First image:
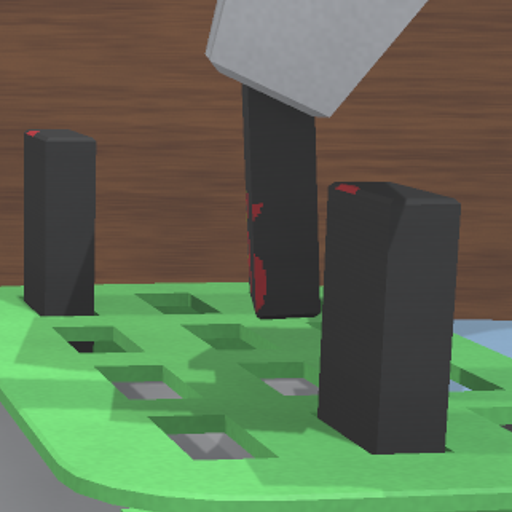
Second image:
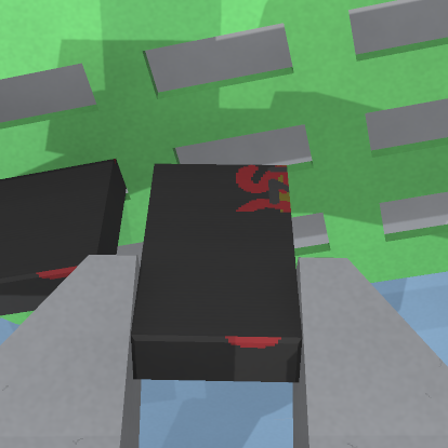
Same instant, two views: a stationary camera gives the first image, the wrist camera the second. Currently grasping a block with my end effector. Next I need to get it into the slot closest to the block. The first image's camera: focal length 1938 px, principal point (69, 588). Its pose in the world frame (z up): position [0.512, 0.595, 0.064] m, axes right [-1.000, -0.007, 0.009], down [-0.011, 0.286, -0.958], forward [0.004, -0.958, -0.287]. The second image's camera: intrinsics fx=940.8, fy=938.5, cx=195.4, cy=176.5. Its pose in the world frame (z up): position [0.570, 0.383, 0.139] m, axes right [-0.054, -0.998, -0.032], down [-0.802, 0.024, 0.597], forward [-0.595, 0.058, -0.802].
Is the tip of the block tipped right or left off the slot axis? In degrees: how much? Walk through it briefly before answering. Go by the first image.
Tip at (283, 305)
20 mm back along its center line: (277, 114)
If it were straight, that would be at (291, 114)
The difference has a component of 14.1 px left
At about 9.64 px/mm, that's 14.1 / 9.64 = 1.5 mm
Its tail end leans asin(1.5 / 20) = 4° that way, so its tip points right
Answer: 4° right
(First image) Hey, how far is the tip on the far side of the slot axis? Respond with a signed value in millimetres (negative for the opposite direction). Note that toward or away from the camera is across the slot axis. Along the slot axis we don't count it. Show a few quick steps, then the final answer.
The first image: tip at (283, 305), slot at (294, 377)
The second image: tip at (220, 182), slot at (243, 158)
Let g be the gap along the axis, d the offset away from the first image's camera, and s the offset to the right in the first image
s ≈ -1.5 mm
In the first image it looks 7.6 mm out along the axis: 0.98 g + 0.18 d = 7.6
In the second image it looks -3.3 mm across the axis (right is positive): 1.0 d - 0.1 s = -3.3
Solving: g = 8.4 mm, d = -3.4 mm
Answer: -3.4
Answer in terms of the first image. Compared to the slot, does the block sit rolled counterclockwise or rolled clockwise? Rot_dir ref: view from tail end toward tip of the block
Clockwise
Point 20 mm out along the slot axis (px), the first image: (302, 193)
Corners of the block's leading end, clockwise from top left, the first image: (253, 295), (304, 292), (315, 316), (260, 320)
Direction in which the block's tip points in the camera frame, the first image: [0.06, 0.96, 0.28]
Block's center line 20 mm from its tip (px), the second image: (218, 271)
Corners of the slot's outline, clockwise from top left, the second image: (172, 148), (304, 124), (313, 168), (185, 190)
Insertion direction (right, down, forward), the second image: [0.03, -0.60, 0.80]
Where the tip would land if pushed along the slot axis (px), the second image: (220, 148)
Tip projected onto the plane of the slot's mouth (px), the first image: (280, 383)
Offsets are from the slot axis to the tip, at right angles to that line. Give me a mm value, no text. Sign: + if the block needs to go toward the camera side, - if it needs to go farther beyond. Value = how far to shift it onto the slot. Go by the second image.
-1.8
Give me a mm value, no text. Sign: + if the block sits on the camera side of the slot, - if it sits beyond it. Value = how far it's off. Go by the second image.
1.8
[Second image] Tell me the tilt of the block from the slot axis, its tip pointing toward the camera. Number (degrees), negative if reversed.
-4
